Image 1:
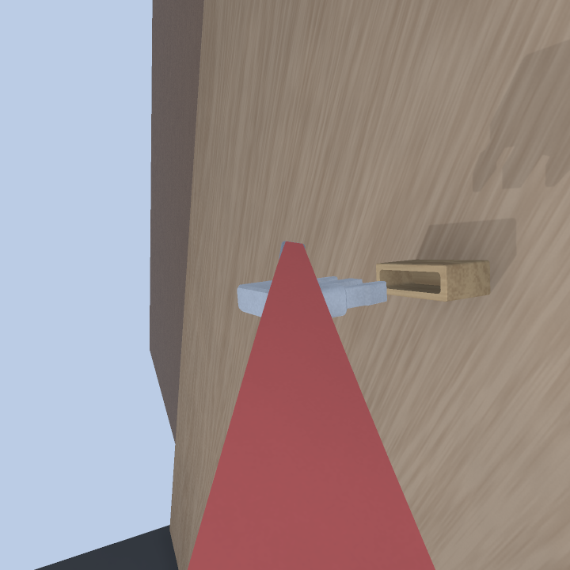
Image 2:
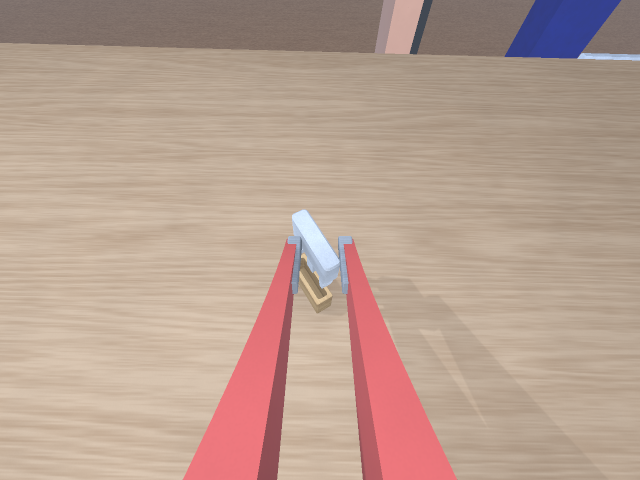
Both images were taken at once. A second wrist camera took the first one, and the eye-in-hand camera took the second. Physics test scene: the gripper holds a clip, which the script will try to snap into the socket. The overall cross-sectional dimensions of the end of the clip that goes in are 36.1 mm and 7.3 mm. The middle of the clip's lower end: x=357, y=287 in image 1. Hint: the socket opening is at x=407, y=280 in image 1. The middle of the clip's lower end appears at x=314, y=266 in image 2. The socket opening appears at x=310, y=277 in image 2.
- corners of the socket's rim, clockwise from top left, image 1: x=379, y=269, x=440, y=272, x=440, y=294, x=380, y=287
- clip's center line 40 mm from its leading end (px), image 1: x=265, y=302
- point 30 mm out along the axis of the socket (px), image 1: x=348, y=288
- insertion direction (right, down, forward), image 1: [0.90, -0.10, 0.43]
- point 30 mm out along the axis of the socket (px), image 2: x=310, y=260
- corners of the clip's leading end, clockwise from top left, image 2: x=298, y=249, x=307, y=245, x=331, y=283, x=321, y=288
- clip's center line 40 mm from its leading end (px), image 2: x=315, y=239
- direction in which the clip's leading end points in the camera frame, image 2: [-0.03, 0.46, 0.89]
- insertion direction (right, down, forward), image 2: [-0.02, 0.52, 0.86]
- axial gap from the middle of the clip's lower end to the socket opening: 29.1 mm
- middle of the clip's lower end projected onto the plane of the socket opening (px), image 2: x=314, y=282
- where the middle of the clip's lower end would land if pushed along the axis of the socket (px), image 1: x=415, y=280
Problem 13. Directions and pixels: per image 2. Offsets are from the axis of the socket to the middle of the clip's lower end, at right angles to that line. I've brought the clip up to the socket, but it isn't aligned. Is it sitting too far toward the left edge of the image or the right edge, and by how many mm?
The right edge, 2.8 mm
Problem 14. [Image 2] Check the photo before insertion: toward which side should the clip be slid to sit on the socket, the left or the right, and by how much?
The left, 2.8 mm
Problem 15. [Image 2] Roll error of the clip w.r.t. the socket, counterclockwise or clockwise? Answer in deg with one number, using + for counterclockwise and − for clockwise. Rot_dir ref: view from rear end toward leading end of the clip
-1
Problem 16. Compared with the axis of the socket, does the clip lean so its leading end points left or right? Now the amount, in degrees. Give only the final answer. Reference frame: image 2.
left, 1°
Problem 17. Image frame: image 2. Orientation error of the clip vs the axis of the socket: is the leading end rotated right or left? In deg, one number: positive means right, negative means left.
-1
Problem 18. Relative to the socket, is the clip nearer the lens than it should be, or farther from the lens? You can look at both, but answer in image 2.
Nearer
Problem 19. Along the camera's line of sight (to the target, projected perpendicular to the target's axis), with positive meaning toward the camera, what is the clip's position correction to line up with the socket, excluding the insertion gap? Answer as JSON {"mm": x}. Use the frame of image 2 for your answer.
{"mm": -4.1}
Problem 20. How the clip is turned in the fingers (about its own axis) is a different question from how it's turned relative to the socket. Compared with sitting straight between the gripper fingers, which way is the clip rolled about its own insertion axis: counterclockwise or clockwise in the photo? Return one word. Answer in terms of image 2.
counterclockwise
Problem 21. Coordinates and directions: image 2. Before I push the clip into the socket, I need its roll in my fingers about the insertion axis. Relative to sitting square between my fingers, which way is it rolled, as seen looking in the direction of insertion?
Counterclockwise
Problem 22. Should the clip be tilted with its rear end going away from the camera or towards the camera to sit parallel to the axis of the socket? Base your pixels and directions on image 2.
away
